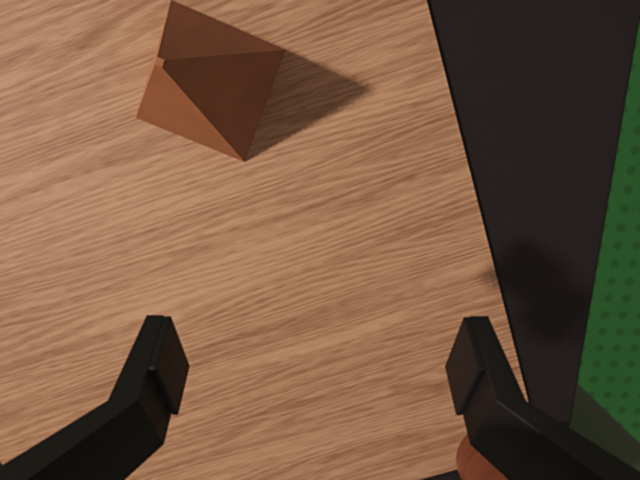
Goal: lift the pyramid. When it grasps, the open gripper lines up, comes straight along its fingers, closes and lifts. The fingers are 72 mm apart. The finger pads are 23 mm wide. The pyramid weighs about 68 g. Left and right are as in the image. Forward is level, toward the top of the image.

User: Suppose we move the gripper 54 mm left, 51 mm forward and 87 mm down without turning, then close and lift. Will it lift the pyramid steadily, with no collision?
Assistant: No
